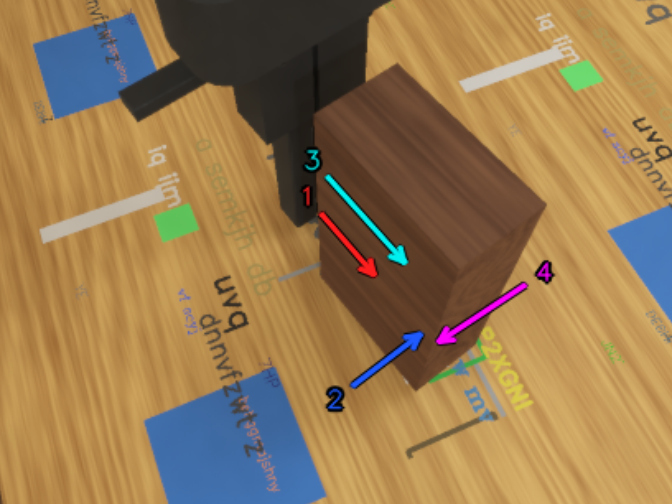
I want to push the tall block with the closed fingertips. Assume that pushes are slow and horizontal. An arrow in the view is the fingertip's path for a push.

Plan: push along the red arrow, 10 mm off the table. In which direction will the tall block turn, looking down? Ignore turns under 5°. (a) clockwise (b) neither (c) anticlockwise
b
